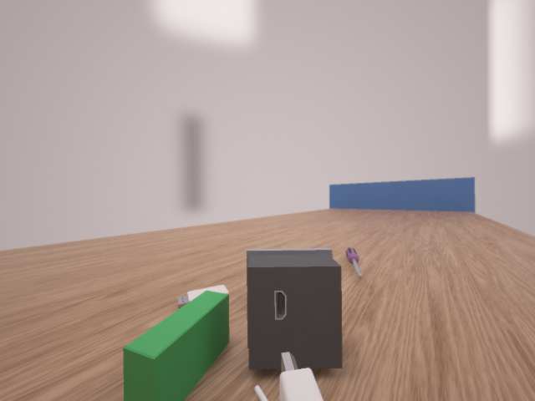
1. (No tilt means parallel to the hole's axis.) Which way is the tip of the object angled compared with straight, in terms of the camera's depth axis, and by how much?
Toward the camera, 7°
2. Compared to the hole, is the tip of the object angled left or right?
Left.
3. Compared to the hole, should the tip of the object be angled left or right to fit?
Right.
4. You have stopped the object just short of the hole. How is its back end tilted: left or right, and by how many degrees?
Right, 8°
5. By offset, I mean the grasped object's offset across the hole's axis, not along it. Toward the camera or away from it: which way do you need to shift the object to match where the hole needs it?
Toward
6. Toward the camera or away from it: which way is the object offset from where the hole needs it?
Away
